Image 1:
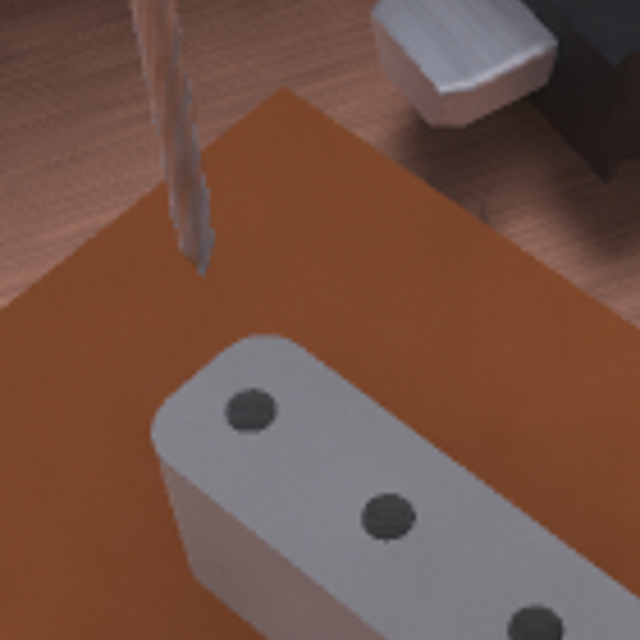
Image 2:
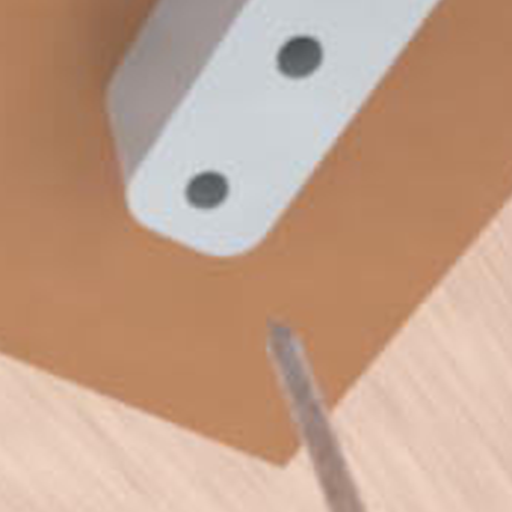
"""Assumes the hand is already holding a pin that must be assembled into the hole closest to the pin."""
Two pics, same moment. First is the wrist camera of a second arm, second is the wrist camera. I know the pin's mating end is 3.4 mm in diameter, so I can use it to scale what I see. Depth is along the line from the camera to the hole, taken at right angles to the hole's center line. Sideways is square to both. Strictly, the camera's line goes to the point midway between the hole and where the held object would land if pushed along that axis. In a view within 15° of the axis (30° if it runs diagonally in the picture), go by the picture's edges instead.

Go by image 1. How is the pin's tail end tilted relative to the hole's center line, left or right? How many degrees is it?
right, 1°
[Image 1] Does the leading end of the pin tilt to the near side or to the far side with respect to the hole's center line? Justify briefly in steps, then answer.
Leading end at (202, 273)
30 mm back along its center line: (163, 58)
If it were straight, that would be at (152, 49)
The difference has a component of 10.8 px to the near side
At about 8.91 px/mm, that's 10.8 / 8.91 = 1.2 mm
Its tail end leans asin(1.2 / 30) = 2° that way, so its leading end points to the far side
Answer: far side
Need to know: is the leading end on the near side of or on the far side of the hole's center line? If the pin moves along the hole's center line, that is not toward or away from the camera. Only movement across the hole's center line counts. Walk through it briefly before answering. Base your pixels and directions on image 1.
Image 1: leading end at (202, 273), hole at (251, 411)
Image 2: leading end at (272, 318), hole at (207, 190)
Let g be the gap along the axis, d the offset away from image 1's camera, and s the offset to the right in image 1
s ≈ -1.8 mm
In image 1 it looks 13.7 mm out along the axis: 0.56 g + 0.83 d + 0.01 s = 13.7
In image 2 it looks 3.1 mm across the axis (right is positive): -0.99 d - 0.15 s = 3.1
Solving: g = 28.7 mm, d = -2.9 mm
Answer: near side
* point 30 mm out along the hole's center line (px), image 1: (214, 238)
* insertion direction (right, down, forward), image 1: [-0.02, 0.55, 0.84]
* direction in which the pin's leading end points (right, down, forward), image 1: [-0.05, 0.52, 0.85]
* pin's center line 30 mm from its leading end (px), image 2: (335, 479)
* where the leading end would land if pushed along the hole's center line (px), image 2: (233, 192)
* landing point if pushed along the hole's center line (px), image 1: (239, 435)
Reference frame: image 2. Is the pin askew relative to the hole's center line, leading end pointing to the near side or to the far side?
far side
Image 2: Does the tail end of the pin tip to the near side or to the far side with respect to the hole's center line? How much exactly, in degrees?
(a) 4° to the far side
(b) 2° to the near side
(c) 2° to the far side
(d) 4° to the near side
b
